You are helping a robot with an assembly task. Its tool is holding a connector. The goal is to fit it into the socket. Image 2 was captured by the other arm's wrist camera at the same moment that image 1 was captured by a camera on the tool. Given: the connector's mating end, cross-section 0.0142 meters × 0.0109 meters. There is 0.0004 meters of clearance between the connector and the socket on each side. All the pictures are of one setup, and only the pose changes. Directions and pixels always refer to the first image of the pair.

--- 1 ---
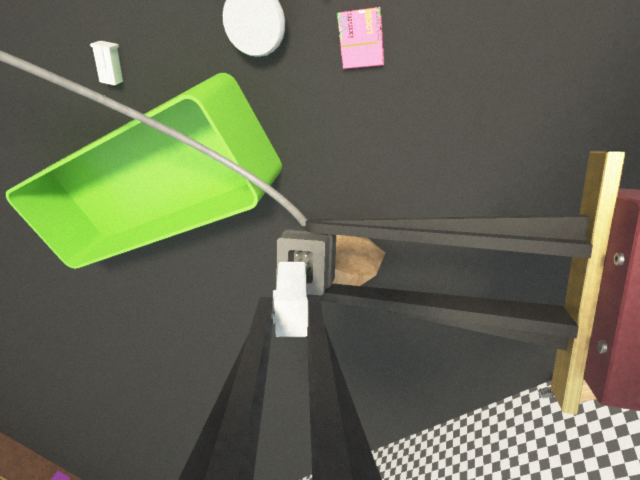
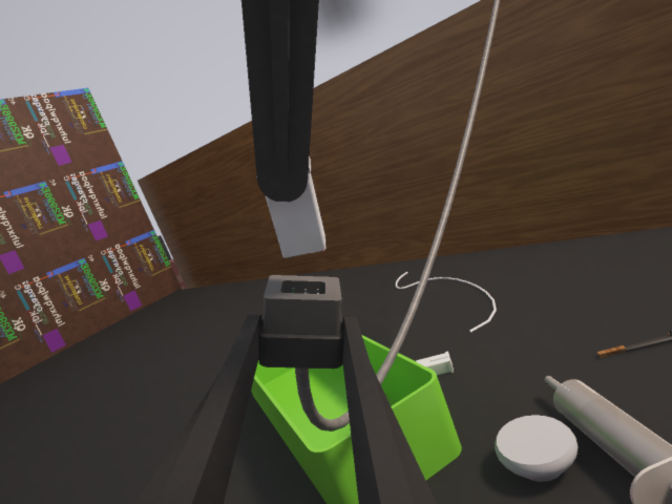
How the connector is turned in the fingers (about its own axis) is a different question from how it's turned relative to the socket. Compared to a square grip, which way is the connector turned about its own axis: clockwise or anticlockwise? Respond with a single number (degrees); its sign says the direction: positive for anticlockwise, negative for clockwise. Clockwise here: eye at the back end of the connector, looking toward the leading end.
+2
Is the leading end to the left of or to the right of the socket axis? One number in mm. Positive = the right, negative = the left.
0
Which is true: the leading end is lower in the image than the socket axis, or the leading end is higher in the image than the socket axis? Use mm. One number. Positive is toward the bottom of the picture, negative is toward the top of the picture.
0
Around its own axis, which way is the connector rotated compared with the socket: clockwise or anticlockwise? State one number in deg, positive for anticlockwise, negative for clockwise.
0

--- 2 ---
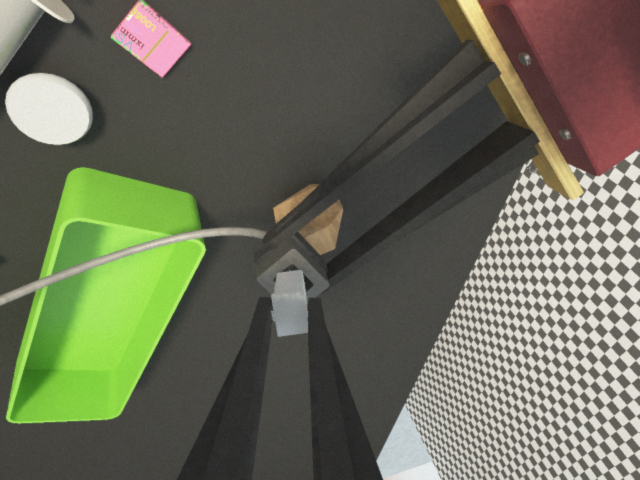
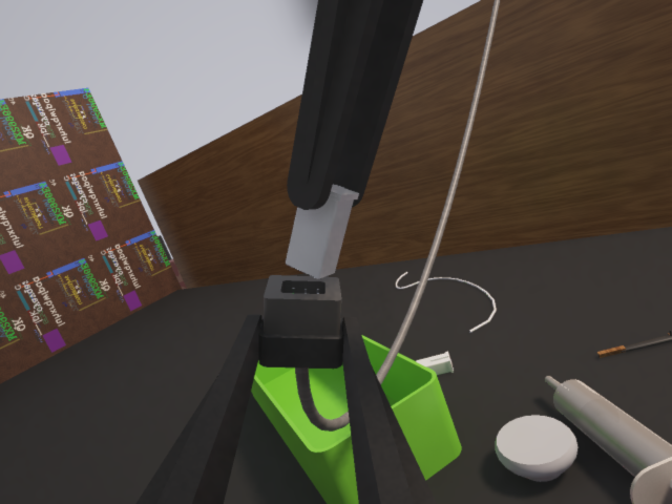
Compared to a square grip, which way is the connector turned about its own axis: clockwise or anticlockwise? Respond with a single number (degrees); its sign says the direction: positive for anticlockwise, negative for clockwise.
+9
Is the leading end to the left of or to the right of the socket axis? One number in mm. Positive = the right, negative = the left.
-1
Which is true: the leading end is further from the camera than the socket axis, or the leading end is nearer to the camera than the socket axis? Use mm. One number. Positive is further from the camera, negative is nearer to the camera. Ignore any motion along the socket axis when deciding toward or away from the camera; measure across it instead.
-2
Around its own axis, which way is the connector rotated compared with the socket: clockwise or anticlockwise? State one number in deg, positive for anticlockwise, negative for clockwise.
-33
